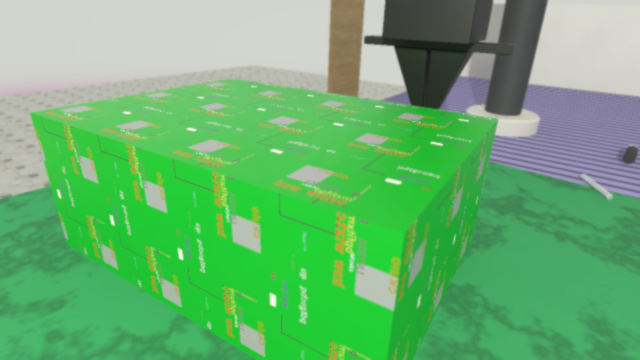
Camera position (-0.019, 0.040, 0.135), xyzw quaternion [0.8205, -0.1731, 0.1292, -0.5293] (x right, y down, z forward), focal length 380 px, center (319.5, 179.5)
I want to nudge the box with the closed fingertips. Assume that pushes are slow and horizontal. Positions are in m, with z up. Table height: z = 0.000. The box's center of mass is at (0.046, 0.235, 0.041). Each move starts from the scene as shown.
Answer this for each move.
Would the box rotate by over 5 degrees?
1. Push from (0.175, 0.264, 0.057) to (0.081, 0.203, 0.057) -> Yes.
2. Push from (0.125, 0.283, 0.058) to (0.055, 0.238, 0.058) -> No.
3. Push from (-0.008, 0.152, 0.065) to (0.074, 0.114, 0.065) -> Yes.
